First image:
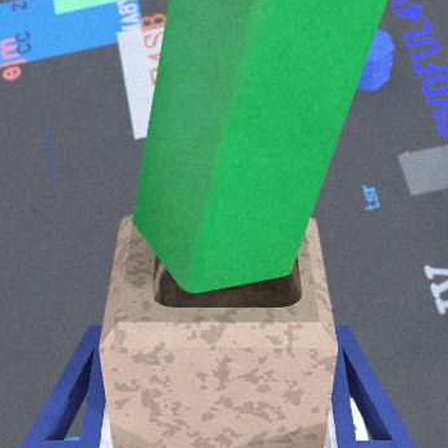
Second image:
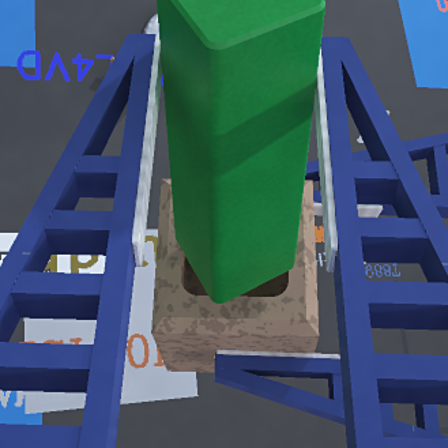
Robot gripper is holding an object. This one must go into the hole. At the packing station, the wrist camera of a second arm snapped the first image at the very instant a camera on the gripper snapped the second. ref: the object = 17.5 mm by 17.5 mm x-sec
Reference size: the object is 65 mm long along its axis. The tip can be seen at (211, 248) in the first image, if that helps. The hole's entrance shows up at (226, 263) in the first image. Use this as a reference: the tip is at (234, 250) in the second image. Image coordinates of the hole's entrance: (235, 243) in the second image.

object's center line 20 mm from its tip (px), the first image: (245, 115)
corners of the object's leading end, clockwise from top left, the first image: (132, 221), (231, 208), (290, 275), (187, 295)
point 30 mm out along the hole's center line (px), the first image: (228, 46)
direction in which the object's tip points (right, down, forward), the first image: [-0.21, 0.70, 0.68]
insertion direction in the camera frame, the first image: [0.00, 0.73, 0.68]
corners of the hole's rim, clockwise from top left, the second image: (184, 193), (286, 194), (289, 297), (180, 295)
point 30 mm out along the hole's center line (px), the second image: (232, 180)
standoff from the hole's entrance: 2.4 mm
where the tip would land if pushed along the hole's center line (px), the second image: (234, 254)
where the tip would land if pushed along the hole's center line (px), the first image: (211, 262)

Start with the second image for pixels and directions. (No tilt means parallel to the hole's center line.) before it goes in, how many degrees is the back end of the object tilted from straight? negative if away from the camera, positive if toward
-12°

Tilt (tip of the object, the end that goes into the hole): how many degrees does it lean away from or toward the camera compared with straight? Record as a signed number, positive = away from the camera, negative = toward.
-12°

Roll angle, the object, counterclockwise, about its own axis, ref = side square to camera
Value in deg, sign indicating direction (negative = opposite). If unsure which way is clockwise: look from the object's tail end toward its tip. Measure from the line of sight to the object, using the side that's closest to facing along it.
30

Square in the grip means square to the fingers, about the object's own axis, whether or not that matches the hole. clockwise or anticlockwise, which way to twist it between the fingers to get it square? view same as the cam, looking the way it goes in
clockwise

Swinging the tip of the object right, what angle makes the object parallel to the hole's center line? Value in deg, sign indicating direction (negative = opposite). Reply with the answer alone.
2

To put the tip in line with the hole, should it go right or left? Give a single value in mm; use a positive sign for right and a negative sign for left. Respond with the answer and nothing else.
0.2

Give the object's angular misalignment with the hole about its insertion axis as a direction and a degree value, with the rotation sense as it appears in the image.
anticlockwise 30 deg

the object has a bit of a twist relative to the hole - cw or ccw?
ccw

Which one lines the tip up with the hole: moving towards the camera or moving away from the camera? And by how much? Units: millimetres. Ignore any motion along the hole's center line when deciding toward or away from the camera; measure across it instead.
2.2 mm away

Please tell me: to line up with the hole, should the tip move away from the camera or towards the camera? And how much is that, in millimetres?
2.2 mm away

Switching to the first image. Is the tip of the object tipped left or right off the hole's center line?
left
